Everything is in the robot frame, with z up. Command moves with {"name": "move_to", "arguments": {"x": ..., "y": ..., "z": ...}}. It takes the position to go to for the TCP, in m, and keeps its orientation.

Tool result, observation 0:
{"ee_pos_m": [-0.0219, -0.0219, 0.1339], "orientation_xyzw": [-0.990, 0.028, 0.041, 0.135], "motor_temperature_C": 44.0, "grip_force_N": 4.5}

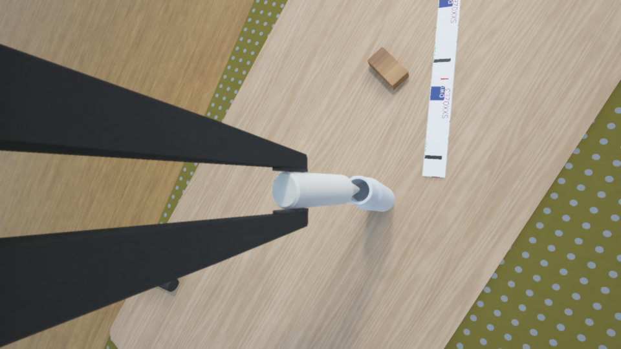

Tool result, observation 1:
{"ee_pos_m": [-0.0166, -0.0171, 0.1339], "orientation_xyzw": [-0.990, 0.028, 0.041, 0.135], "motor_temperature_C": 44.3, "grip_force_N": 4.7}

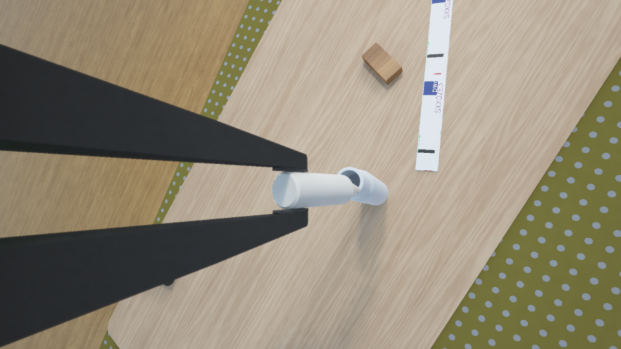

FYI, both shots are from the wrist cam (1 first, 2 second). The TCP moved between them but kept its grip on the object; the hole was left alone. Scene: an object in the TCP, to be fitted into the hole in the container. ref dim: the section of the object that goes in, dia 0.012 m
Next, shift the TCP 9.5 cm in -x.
{"name": "move_to", "arguments": {"x": -0.1116, "y": -0.0171, "z": 0.1339}}
